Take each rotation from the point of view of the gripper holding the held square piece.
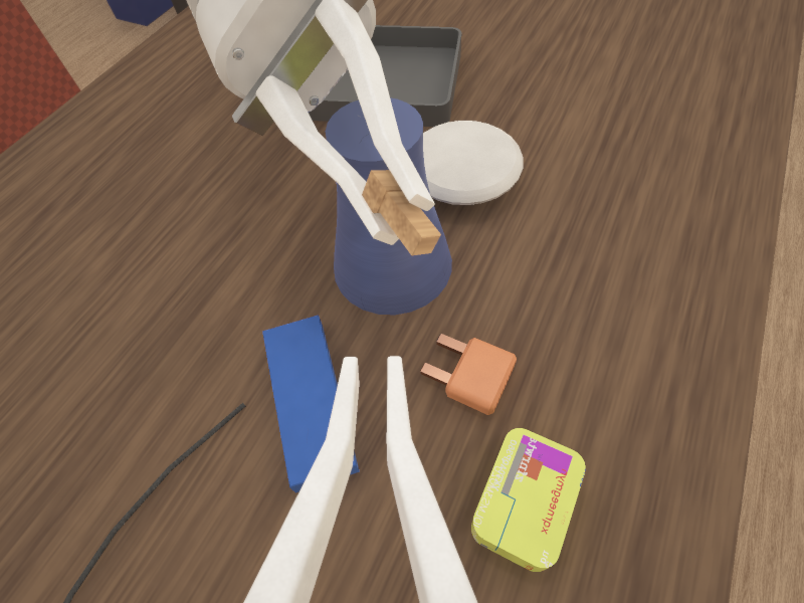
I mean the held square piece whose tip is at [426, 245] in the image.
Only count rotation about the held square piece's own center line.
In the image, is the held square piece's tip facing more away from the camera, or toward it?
Toward
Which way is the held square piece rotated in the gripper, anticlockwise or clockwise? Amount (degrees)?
Clockwise, 23°
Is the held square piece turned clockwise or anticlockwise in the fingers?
Clockwise
